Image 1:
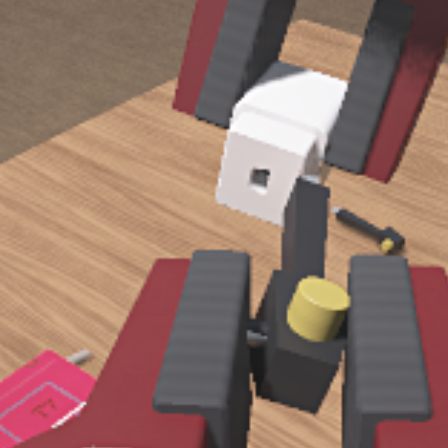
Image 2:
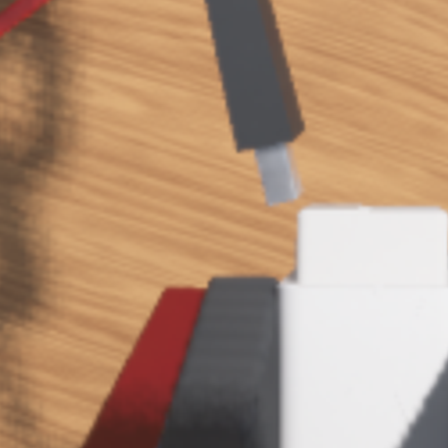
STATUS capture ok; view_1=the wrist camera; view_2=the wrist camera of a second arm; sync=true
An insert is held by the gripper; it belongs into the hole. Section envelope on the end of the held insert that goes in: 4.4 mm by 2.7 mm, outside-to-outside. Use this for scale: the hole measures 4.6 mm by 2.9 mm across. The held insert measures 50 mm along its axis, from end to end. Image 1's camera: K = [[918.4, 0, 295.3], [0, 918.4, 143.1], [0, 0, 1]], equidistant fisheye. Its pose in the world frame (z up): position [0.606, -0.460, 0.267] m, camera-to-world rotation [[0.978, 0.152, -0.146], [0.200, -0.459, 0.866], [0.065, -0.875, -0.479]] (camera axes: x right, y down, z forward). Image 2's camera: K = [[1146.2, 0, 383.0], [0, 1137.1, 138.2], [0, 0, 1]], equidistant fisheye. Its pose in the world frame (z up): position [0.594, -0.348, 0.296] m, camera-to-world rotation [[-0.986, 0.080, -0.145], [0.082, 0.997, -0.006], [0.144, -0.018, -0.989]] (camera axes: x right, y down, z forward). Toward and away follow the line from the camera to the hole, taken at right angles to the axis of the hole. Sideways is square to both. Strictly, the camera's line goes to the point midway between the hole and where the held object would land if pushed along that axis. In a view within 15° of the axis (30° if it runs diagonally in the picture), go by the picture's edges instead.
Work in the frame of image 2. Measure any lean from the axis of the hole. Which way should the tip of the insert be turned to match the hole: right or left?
Left
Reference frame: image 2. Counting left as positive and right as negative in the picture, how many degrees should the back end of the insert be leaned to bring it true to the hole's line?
-14°
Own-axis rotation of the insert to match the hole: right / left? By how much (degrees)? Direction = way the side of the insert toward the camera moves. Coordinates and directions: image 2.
Hard to tell from this view: probably between 9 deg left and 19 deg right. A closer look or another angle would help.
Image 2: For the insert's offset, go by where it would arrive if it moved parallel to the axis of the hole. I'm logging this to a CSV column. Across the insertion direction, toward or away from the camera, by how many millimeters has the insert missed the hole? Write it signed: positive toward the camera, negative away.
2.0
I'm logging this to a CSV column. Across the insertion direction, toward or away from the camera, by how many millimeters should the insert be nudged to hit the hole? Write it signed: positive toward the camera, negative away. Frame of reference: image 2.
-2.0
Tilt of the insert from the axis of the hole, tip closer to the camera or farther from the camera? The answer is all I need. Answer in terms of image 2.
farther
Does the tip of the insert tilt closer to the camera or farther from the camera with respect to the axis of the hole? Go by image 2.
farther
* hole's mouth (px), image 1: (258, 179)
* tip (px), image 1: (306, 186)
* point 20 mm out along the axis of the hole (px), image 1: (210, 250)
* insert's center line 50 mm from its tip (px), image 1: (297, 381)
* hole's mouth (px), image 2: (374, 207)
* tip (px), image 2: (286, 198)
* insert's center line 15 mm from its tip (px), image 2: (245, 31)
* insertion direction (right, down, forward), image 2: [-0.01, 1.00, -0.03]
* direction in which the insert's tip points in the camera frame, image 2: [0.22, 0.96, 0.15]
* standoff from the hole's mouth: 0.8 mm
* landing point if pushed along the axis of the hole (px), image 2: (285, 207)
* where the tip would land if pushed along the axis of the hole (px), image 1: (308, 183)
